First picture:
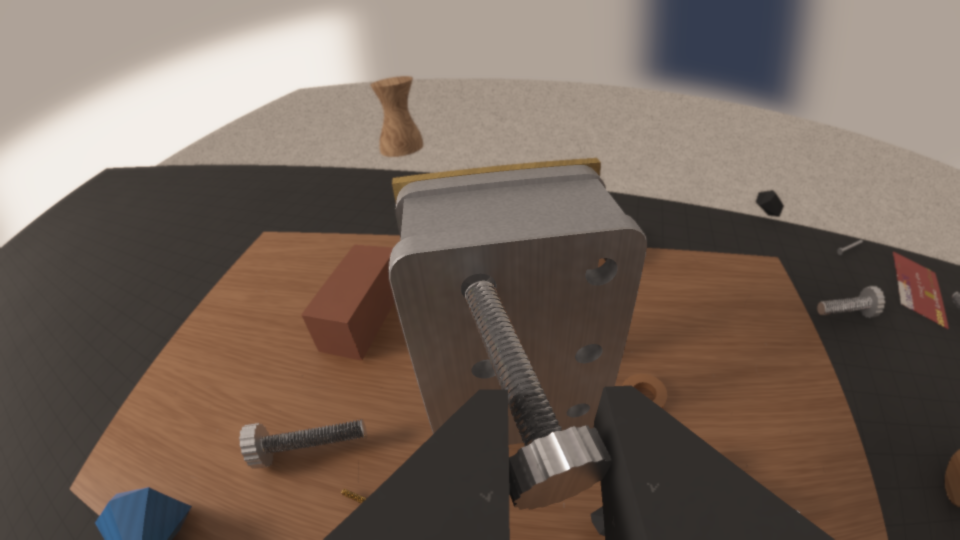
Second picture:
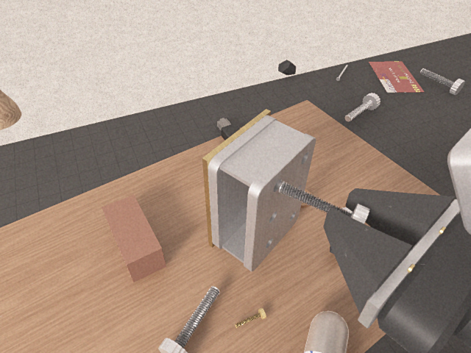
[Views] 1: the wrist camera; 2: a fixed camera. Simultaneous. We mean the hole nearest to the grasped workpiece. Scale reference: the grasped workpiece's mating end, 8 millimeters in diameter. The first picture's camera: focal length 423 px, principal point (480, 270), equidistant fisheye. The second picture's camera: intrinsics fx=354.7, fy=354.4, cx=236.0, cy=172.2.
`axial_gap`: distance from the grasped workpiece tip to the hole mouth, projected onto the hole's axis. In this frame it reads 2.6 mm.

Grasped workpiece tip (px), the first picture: (479, 291)
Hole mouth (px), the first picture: (478, 287)
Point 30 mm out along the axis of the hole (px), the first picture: (494, 381)
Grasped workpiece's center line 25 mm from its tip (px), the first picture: (513, 370)
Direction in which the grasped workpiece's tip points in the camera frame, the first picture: [-0.29, -0.62, 0.73]
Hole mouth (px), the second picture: (277, 185)
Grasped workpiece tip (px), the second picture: (281, 186)
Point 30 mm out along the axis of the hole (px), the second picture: (319, 209)
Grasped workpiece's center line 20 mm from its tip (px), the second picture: (310, 200)
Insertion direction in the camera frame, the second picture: [-0.78, -0.46, 0.43]
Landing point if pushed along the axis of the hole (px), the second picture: (277, 184)
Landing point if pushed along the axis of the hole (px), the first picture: (478, 285)

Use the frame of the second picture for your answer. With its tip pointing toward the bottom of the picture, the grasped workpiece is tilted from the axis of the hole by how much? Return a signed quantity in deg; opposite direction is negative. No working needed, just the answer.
5.5

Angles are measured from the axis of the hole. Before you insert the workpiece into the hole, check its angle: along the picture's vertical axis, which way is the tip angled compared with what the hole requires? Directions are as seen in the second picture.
Down

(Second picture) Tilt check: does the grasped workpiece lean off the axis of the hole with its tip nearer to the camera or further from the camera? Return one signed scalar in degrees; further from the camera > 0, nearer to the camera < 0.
-9.2

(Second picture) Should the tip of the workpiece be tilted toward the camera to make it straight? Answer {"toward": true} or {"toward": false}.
{"toward": false}

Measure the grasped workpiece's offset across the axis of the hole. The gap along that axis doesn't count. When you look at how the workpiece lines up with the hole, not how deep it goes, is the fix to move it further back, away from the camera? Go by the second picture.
Yes

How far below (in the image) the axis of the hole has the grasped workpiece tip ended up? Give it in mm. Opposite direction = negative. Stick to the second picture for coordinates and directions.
-1

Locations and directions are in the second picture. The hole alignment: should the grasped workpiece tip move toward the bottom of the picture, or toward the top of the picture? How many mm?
1 mm down
